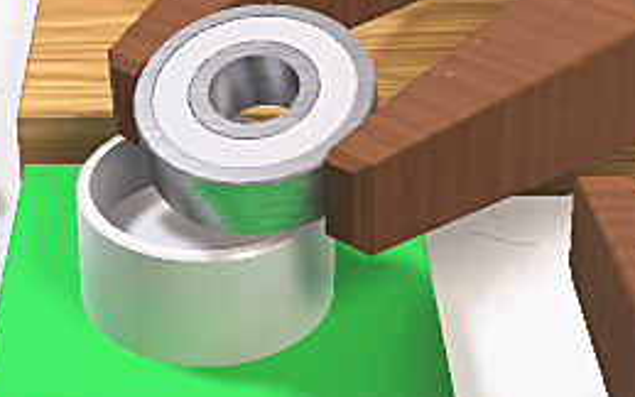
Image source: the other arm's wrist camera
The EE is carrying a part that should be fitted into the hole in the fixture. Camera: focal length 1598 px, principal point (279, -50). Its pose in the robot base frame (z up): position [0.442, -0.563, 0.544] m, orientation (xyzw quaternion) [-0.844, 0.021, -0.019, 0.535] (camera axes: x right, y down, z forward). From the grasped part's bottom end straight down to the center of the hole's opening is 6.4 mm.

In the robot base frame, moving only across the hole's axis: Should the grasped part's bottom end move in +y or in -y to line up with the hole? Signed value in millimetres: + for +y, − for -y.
1.7

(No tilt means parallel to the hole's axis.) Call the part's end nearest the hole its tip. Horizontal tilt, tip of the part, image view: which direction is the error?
Right

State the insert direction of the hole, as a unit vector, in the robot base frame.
[0.00, 0.00, -1.00]

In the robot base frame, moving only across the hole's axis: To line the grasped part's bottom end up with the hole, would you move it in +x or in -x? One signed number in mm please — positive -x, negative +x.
6.3

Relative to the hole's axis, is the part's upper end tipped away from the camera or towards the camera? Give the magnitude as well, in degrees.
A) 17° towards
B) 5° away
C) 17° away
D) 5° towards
A

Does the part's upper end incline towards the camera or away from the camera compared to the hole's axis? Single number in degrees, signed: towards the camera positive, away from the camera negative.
17

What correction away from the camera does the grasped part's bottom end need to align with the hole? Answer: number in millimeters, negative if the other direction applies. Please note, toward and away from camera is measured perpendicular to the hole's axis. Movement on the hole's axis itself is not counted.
1.5

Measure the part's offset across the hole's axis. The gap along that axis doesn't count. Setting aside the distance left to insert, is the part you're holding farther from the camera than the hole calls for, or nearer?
Nearer

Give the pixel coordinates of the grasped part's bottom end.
(263, 139)

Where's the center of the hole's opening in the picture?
(206, 180)

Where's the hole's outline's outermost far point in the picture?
(208, 118)

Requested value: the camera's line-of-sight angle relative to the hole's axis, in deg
57

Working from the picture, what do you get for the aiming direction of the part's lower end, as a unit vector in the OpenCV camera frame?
[0.12, 0.73, 0.67]

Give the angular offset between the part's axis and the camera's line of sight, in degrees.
41

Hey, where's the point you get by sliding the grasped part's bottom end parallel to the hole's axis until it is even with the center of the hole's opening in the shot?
(262, 187)

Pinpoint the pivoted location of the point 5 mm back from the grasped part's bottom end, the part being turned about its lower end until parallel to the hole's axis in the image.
(263, 100)
